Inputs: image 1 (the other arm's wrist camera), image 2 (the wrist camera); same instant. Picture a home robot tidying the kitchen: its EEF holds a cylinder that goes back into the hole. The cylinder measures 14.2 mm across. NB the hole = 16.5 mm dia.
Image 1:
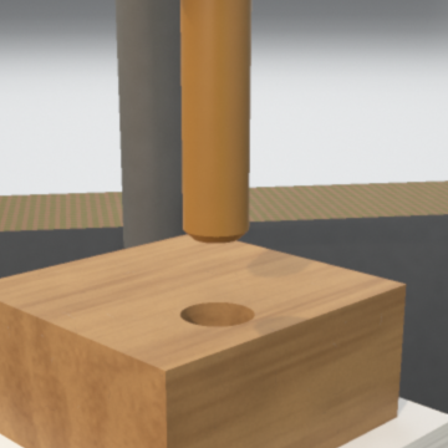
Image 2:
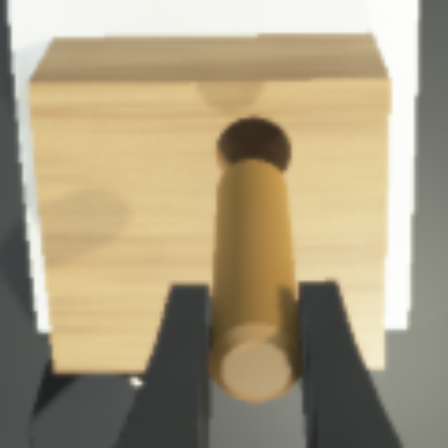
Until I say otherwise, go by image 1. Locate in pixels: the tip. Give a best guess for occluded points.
(216, 237)
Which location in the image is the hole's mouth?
(217, 314)
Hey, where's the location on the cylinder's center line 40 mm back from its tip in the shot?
(216, 45)
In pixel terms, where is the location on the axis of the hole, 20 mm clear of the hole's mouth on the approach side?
(217, 225)
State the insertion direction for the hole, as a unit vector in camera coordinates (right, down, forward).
[0.00, 0.95, 0.31]
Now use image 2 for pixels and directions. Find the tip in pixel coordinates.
(252, 188)
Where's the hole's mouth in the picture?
(253, 152)
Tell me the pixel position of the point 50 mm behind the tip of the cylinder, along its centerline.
(254, 310)
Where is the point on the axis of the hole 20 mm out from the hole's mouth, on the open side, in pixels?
(254, 190)
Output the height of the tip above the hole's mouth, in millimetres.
17.2 mm
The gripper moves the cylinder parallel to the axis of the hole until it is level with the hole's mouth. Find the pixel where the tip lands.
(251, 155)
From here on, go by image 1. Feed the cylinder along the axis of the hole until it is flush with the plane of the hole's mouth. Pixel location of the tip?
(216, 312)
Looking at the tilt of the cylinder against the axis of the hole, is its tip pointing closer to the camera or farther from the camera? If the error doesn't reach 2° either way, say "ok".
ok
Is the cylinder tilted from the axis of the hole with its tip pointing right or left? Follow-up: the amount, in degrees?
0°
